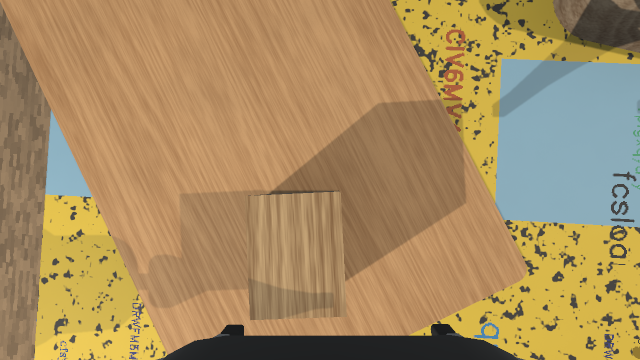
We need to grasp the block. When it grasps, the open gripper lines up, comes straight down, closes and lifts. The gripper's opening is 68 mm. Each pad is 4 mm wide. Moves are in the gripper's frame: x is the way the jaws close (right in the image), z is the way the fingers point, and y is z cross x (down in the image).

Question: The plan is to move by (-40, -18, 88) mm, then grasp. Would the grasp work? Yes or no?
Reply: No
